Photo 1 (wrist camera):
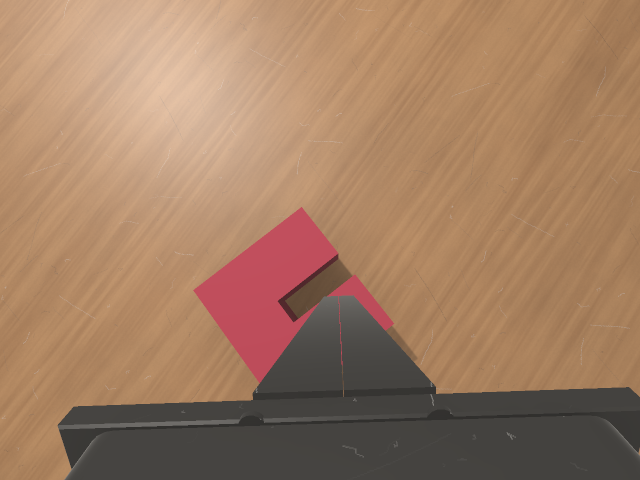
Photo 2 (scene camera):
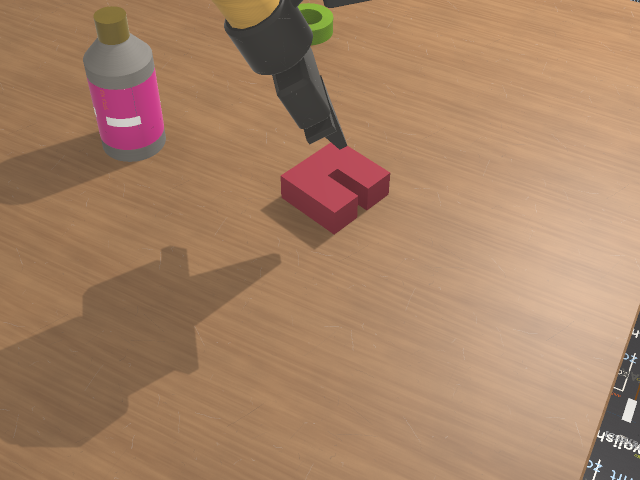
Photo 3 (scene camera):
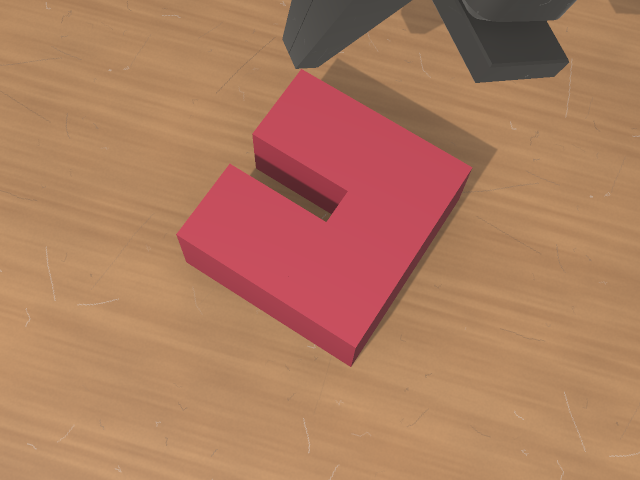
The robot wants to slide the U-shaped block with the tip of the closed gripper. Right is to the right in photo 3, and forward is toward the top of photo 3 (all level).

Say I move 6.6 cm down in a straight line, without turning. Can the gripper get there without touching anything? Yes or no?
No
